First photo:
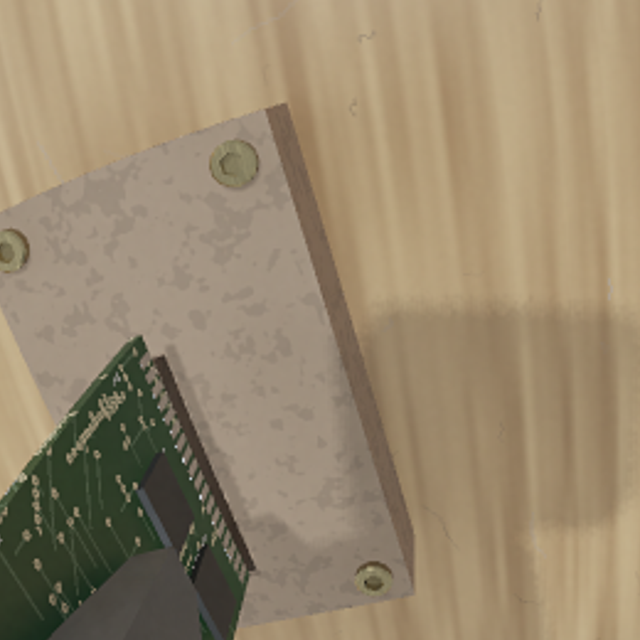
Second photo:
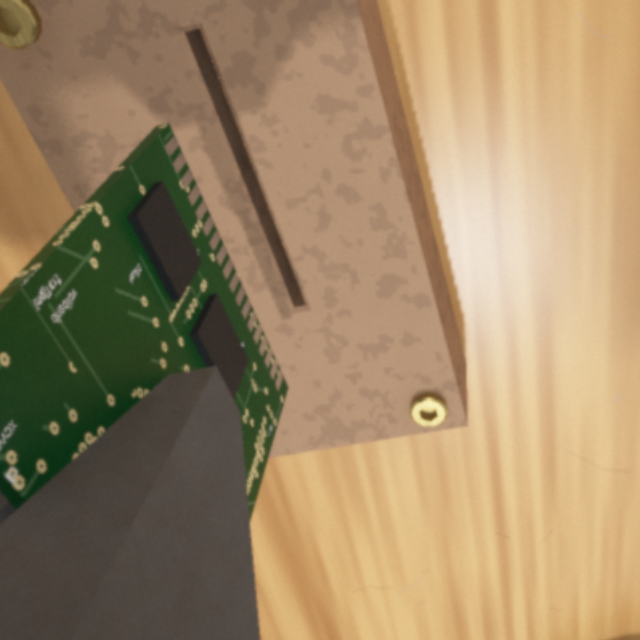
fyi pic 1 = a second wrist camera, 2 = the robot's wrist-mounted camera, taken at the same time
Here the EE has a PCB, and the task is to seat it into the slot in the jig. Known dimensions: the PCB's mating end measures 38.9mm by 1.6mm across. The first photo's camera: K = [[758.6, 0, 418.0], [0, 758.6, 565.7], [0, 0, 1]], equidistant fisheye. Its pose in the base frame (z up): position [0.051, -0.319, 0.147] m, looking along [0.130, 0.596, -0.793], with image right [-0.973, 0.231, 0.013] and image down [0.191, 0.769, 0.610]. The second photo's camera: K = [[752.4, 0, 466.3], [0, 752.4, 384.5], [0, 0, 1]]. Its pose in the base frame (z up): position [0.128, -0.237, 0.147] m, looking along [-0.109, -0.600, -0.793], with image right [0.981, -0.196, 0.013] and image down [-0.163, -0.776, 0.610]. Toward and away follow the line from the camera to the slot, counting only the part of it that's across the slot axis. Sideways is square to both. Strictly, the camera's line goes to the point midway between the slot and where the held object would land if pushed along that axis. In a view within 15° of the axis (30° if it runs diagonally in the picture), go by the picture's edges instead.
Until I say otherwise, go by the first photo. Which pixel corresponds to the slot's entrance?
[206, 473]
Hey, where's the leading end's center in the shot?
[193, 464]
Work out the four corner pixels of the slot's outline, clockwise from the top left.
[151, 360], [163, 356], [256, 572], [245, 574]
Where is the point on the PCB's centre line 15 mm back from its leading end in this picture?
[164, 528]
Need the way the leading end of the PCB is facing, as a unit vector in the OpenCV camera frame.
[-0.01, -0.61, 0.79]
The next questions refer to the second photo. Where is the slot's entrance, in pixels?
[251, 186]
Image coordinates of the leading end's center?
[230, 271]
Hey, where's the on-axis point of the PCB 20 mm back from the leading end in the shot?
[187, 361]
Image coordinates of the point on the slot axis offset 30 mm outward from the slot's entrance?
[188, 303]
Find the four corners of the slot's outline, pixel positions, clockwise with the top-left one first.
[182, 33], [198, 29], [305, 307], [293, 309]
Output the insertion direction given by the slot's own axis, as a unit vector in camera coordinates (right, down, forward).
[-0.01, -0.61, 0.79]
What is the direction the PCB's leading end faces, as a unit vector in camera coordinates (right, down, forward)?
[-0.01, -0.61, 0.79]
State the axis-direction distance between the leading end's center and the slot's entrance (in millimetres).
10.0 mm
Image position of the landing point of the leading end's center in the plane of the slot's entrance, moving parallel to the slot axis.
[247, 236]
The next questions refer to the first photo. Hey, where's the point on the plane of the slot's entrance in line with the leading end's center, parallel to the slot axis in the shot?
[209, 430]
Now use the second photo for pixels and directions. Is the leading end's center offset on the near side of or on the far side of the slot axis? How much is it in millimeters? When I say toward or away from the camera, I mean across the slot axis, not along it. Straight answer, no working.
Far side, 7.1 mm
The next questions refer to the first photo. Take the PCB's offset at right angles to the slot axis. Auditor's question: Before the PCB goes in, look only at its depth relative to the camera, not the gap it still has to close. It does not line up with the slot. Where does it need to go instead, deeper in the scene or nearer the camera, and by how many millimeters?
Deeper in the scene, 7.2 mm
